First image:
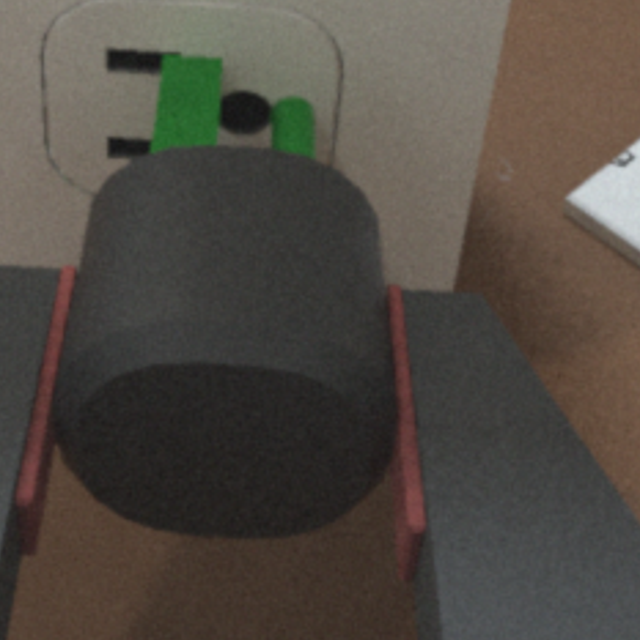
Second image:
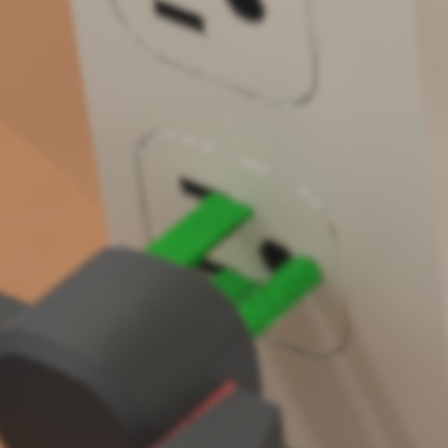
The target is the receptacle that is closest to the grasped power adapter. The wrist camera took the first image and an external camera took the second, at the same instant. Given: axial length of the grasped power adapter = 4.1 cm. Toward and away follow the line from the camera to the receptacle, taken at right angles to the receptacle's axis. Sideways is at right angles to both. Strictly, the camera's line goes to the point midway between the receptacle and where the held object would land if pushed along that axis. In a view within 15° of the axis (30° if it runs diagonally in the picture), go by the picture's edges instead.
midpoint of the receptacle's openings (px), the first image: (189, 109)
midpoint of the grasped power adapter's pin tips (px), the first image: (239, 106)
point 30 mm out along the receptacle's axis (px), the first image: (166, 343)
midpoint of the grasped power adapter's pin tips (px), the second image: (274, 253)
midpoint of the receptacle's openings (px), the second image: (242, 245)
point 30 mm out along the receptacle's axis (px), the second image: (86, 376)
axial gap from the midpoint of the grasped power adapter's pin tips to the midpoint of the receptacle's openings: 0.1 mm
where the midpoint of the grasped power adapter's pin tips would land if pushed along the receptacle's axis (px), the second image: (274, 252)
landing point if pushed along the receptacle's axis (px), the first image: (239, 105)
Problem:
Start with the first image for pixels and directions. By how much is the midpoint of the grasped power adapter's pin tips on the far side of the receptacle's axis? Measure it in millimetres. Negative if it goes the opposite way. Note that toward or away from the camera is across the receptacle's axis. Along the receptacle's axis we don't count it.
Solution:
-1.1
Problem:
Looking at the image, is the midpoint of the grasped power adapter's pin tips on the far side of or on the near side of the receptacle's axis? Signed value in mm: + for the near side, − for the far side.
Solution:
1.1
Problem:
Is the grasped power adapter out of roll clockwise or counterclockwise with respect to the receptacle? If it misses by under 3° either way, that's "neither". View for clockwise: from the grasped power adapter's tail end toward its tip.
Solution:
neither
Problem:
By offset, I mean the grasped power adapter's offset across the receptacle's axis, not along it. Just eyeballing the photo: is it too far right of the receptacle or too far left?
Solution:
It's too far right.
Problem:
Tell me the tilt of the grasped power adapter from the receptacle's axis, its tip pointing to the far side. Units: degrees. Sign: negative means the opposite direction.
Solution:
0
